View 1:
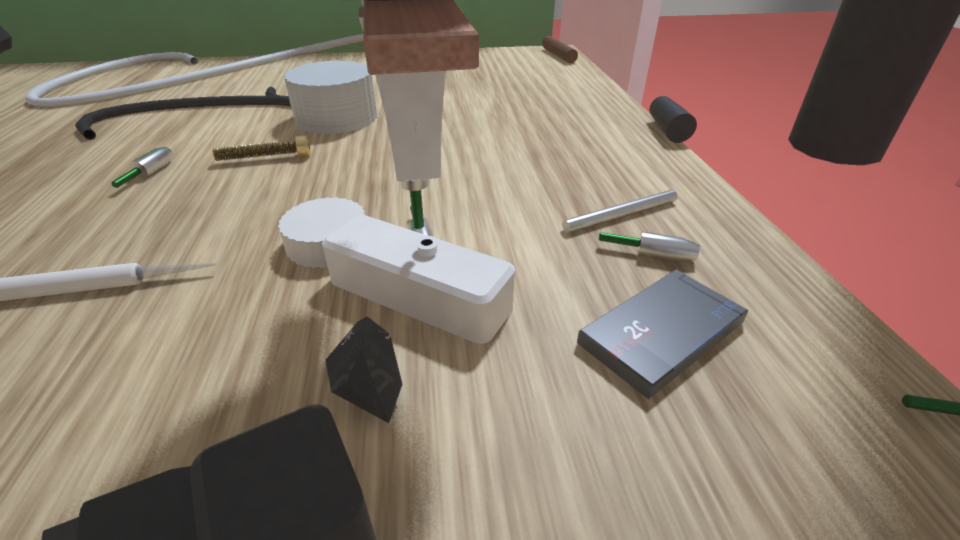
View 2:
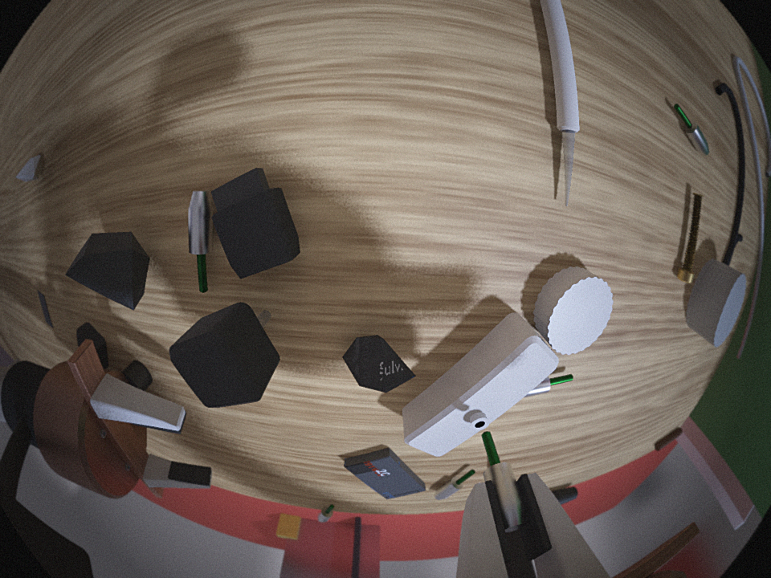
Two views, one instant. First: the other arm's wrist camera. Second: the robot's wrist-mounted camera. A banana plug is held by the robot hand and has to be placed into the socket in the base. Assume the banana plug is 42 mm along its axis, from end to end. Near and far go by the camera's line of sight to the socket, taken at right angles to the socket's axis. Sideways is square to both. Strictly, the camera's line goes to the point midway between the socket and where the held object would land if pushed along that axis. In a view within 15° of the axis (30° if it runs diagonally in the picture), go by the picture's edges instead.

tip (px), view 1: (418, 227)
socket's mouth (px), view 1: (426, 242)
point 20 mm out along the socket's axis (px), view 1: (422, 194)
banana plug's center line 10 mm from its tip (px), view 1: (416, 203)
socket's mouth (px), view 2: (479, 424)
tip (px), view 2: (485, 433)
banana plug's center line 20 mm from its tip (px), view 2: (498, 474)
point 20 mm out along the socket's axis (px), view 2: (492, 462)
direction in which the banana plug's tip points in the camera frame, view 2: [0.01, -0.38, 0.92]
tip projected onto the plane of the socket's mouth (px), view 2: (481, 420)
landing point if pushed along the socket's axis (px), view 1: (420, 242)
